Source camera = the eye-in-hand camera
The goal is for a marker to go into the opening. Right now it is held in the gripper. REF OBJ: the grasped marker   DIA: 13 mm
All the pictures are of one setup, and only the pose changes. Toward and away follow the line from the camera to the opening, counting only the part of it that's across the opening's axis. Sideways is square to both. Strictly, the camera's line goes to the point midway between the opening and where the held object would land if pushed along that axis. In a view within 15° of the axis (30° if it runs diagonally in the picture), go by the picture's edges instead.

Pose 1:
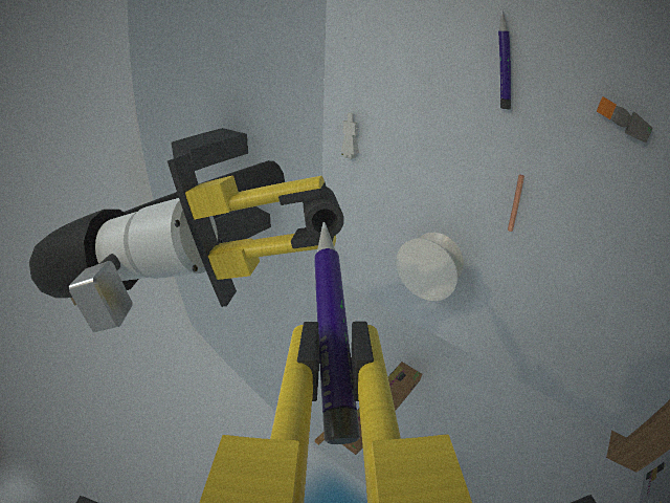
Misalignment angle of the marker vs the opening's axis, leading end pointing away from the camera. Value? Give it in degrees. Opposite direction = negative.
-16
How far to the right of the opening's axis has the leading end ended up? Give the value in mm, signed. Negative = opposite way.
-1
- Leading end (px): x=324, y=223
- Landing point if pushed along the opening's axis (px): x=324, y=222

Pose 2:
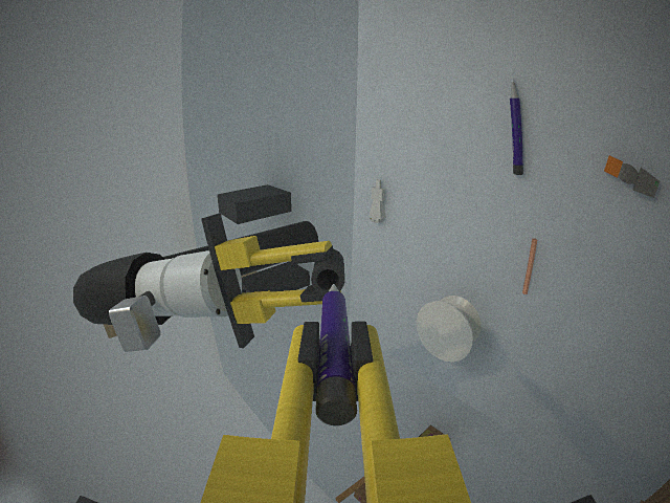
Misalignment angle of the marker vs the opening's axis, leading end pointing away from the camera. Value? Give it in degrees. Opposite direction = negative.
3
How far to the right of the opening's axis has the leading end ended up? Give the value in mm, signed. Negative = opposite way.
4
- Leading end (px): x=333, y=284
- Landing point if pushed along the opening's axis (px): x=334, y=278

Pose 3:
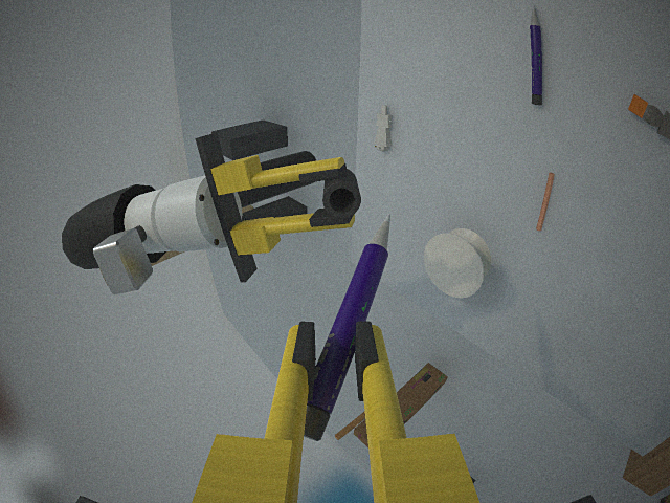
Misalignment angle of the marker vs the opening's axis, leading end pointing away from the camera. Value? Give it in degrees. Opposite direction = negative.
-19
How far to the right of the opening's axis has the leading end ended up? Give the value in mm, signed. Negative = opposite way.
25
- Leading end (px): x=389, y=214
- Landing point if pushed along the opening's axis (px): x=385, y=204

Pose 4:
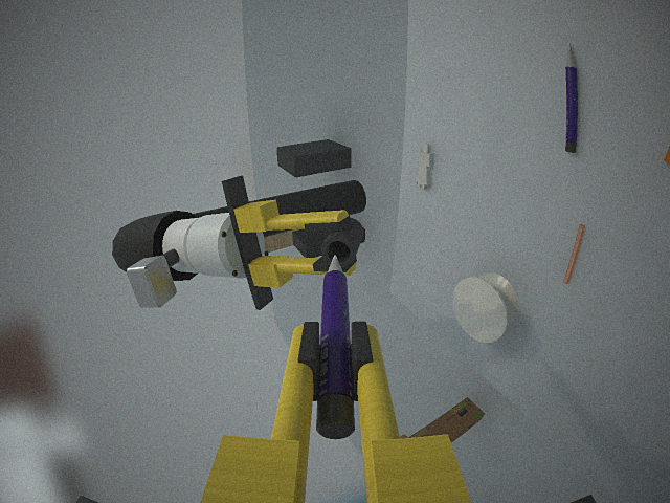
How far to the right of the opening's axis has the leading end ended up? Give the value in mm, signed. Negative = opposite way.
-1
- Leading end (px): x=335, y=255
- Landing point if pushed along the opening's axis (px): x=338, y=249

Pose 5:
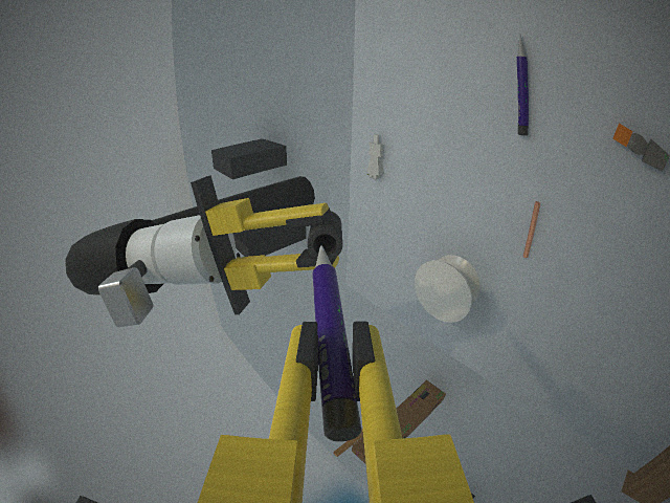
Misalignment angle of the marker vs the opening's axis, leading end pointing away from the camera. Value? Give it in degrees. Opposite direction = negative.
-7
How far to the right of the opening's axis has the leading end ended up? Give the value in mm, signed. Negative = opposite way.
-2
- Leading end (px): x=321, y=246
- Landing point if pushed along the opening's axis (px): x=322, y=240

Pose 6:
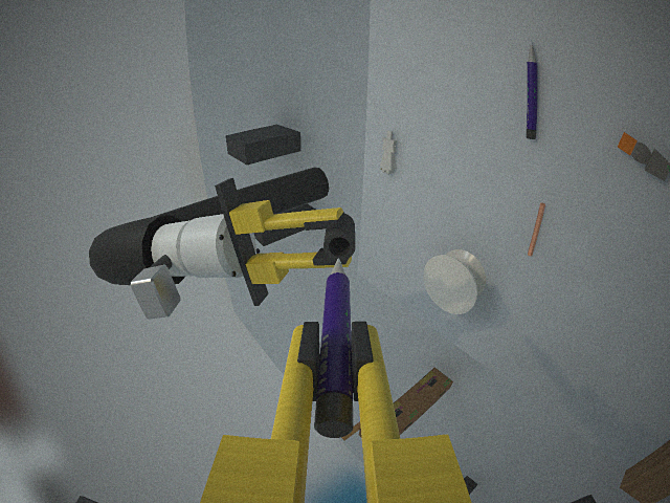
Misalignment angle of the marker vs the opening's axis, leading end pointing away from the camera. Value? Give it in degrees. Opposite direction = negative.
2
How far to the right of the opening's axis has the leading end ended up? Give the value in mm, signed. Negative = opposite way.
0
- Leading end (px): x=338, y=259
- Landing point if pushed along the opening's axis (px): x=339, y=239
